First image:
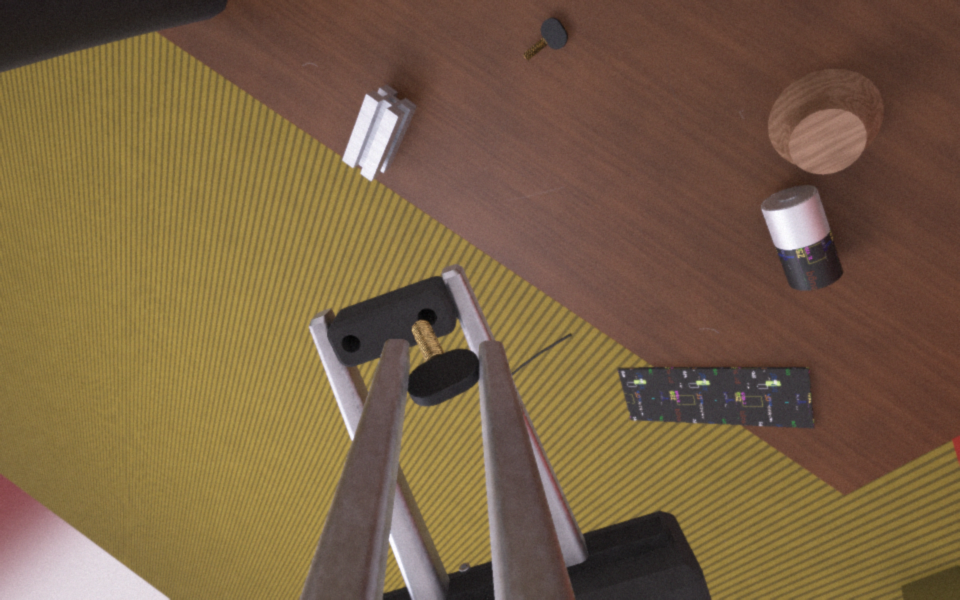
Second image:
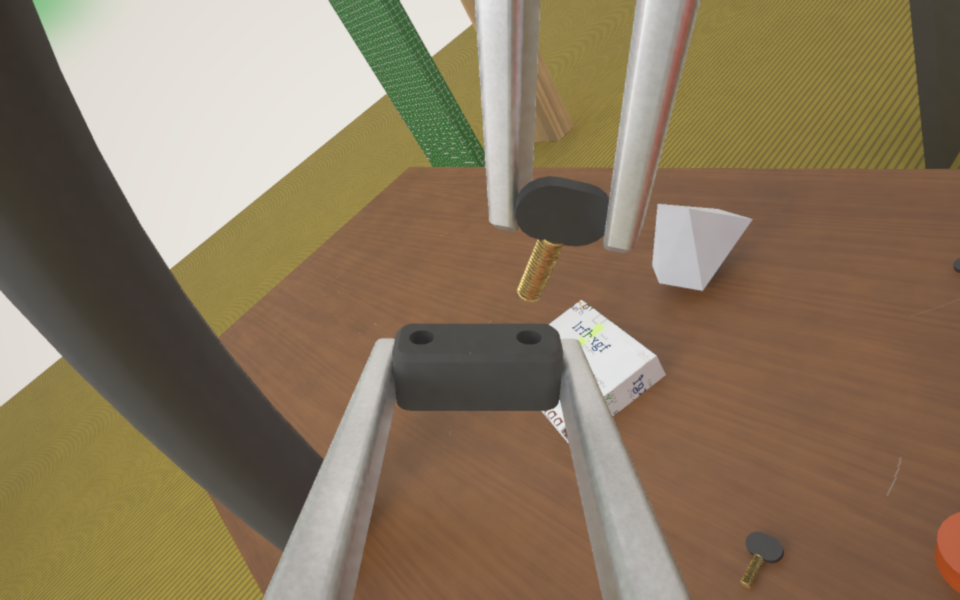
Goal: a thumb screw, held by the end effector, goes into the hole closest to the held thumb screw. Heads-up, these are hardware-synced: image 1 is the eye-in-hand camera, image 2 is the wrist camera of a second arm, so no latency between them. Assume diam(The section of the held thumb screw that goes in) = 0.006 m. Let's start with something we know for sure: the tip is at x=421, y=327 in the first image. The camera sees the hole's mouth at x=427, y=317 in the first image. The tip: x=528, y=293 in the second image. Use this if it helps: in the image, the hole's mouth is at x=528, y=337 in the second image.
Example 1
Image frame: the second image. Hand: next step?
Tilt the thumb screw's rear end 15° to the left and 14° further from the camera, pivoting on its tip. Move the thumb screw 1 mm to the right and 1 mm nearer to the camera. Then guide it straight in.
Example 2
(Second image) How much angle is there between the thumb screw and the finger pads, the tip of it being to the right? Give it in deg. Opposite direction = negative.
-16
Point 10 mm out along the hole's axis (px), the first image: x=424, y=329
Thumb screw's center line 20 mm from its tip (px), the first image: x=438, y=364
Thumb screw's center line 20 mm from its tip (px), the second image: x=555, y=231
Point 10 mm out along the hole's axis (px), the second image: x=530, y=303
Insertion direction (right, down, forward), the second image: [0.00, 0.86, 0.50]
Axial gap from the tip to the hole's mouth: 12 mm
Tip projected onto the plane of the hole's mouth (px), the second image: x=526, y=334
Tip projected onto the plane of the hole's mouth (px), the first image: x=424, y=314
